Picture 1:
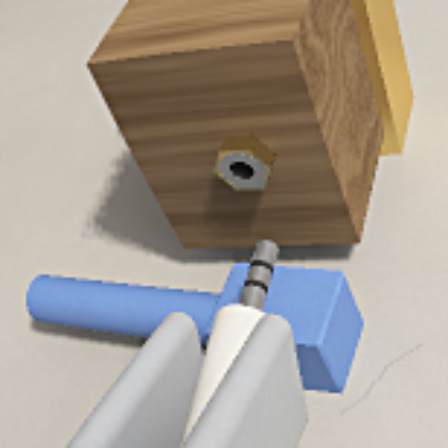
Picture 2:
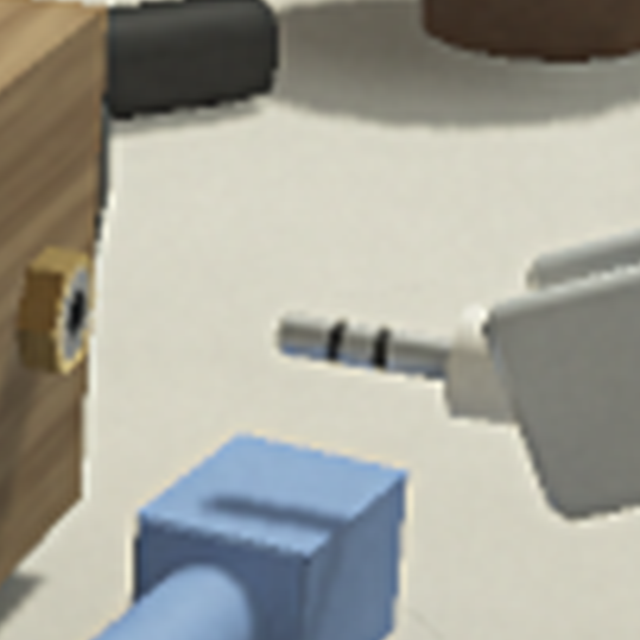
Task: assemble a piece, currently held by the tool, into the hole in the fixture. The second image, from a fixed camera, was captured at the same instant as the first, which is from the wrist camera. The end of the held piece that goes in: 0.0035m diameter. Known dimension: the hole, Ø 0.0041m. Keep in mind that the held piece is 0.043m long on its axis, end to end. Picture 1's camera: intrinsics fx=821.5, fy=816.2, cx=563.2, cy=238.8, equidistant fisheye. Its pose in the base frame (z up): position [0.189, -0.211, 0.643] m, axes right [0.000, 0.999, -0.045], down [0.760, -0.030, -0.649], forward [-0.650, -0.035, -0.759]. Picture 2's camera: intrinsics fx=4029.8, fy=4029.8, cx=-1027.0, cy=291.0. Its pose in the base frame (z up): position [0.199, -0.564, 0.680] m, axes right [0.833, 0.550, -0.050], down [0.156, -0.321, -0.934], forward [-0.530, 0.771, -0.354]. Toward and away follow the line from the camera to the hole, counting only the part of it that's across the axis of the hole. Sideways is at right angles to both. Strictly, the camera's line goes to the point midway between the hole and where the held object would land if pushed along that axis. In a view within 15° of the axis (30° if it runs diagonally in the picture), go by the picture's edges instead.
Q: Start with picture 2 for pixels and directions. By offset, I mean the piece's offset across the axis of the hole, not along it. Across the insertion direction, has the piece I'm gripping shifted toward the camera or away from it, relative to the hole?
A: It has shifted away from the camera.
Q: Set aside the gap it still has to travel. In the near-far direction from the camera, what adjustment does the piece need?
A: Move it nearer the camera.
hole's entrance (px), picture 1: [242, 170]
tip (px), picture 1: [268, 245]
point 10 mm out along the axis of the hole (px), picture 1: [225, 217]
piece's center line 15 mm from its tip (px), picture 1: [244, 329]
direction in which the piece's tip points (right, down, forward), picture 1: [0.00, -0.76, 0.65]
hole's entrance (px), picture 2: [75, 314]
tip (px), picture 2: [280, 333]
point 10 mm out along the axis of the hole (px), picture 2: [199, 334]
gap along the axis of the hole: 14.2 mm
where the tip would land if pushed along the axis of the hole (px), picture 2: [106, 305]
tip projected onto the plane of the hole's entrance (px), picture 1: [289, 176]
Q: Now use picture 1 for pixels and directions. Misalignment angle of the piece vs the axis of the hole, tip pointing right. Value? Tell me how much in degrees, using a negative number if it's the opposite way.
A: 0
